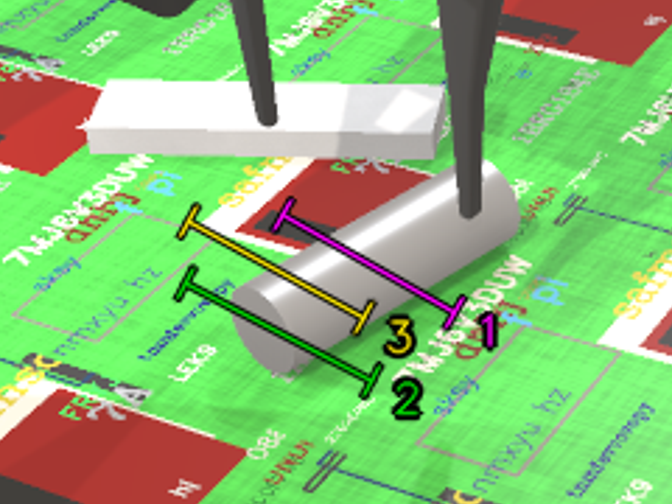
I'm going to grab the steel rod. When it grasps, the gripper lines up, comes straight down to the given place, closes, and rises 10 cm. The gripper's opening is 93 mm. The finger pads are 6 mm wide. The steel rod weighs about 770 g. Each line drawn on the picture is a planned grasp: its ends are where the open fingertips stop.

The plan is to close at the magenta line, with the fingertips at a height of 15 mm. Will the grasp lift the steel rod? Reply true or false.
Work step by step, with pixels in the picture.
Open fingertips: [282, 215] and [454, 312]
Way in: clear.
The fingers overlap it by 19 mm from their tips.
Width at the pads: 33 mm
Once gripped, the pads press on it head-on.
Weight: about 770 g
Center of mass: [378, 262], 2 mm horizontally from the middle of where it's gripped
The pads can hold that.
Answer: true
